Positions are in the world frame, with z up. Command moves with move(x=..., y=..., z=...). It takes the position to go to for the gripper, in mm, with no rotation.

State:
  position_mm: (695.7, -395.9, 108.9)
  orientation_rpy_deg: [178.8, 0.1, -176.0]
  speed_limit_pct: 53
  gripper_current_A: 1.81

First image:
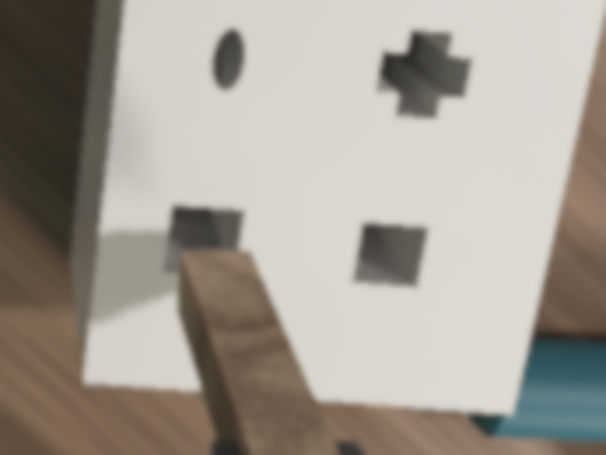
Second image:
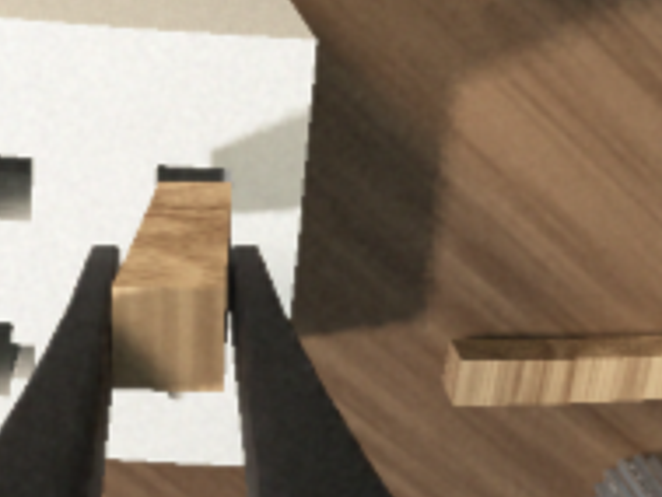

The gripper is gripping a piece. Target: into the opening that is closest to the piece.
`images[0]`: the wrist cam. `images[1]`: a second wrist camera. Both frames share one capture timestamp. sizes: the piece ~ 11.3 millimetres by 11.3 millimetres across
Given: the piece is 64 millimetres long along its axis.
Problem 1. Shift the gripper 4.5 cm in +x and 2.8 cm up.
move(x=740.7, y=-395.9, z=136.9)
